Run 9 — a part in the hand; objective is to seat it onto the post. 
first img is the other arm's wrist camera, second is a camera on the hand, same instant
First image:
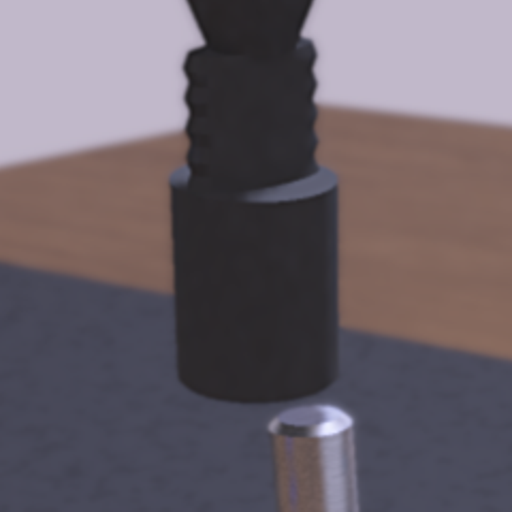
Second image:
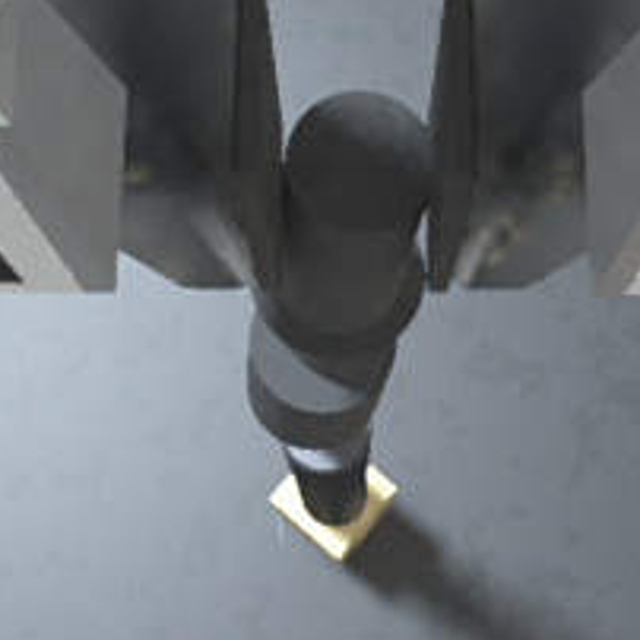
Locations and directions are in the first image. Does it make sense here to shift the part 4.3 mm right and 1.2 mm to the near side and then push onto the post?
Not yet. Swing the part's upper end 3° left and 5° to the far side, pivoting on its bottom. Then make that move, and guide it straight on.
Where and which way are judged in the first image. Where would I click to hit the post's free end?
[309, 415]
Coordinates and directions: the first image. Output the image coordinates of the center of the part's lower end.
[259, 375]
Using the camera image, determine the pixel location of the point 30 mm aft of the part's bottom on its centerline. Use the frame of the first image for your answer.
[251, 57]
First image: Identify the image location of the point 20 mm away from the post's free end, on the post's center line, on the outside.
[293, 206]
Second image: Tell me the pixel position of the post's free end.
[316, 351]
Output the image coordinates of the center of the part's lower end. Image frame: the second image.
[313, 384]
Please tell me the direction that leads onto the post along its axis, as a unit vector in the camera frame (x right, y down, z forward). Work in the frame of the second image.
[-0.01, 0.29, 0.96]
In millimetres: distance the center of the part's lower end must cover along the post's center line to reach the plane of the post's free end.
3.9 mm
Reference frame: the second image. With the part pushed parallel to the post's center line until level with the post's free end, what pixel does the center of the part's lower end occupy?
[314, 390]
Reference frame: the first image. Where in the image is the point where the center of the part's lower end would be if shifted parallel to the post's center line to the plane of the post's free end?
[262, 415]
